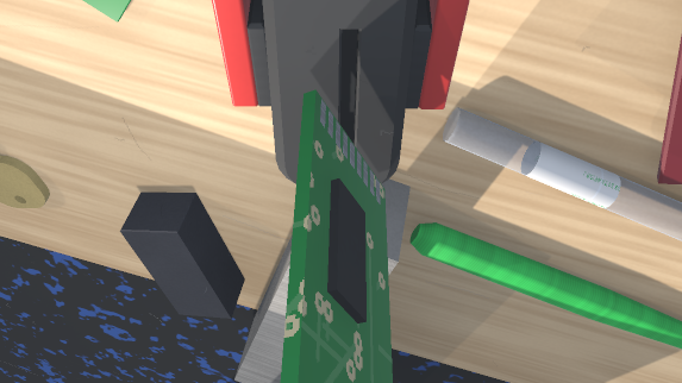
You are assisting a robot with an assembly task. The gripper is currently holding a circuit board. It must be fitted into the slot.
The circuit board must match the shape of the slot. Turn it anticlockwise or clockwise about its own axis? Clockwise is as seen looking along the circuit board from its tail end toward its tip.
Clockwise

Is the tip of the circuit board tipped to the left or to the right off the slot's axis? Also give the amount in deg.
0°

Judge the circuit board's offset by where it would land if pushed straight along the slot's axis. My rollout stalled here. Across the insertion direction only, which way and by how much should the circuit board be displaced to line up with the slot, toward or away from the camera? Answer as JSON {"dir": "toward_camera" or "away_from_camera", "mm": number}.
{"dir": "toward_camera", "mm": 5.5}
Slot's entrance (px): (348, 97)
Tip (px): (347, 143)
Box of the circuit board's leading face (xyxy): [303, 88, 384, 191]
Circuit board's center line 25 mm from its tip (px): (345, 338)
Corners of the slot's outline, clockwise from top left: (341, 30), (359, 30), (354, 153), (339, 153)
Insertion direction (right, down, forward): [0.03, -0.68, 0.73]
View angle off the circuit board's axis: 49°
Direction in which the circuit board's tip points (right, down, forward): [0.04, -0.69, 0.72]
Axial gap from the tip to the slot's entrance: 2.6 mm
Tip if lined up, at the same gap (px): (348, 112)
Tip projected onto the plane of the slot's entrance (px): (347, 128)
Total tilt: 1°
